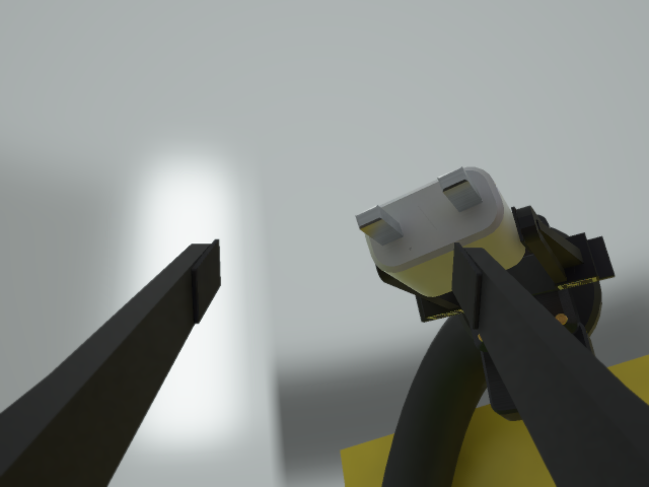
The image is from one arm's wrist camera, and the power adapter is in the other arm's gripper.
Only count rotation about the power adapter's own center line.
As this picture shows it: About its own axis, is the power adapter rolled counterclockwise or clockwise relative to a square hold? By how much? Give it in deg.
counterclockwise, 7°
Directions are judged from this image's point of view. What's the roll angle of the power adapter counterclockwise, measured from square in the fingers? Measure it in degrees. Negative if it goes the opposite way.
7
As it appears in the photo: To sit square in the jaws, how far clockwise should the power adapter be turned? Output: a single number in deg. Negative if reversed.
7
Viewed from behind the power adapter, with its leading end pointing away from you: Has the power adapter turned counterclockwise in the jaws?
no
